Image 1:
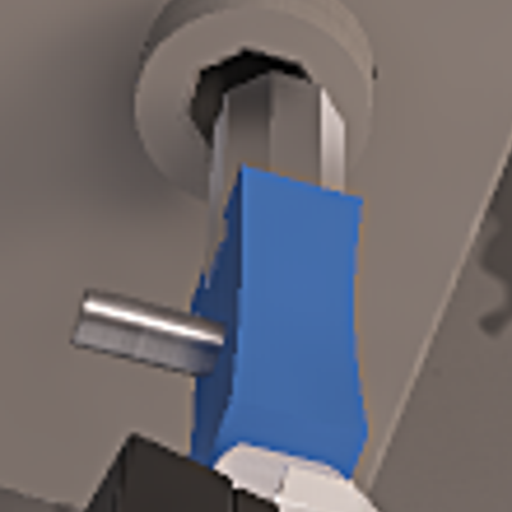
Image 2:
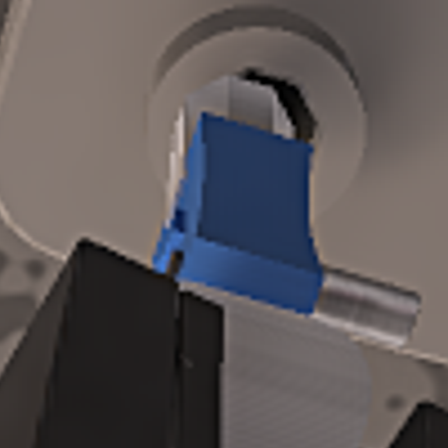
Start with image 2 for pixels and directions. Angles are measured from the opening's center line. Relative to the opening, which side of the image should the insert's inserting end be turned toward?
Left
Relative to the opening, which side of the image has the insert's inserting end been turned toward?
Right
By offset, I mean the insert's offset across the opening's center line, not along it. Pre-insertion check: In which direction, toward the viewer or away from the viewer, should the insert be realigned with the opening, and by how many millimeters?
Away from the viewer, 0.6 mm
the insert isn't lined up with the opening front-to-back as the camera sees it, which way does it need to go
back, away from the camera
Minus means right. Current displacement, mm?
1.5 mm
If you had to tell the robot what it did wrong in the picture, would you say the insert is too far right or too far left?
I'd say it's too far left.
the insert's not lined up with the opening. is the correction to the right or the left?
to the right
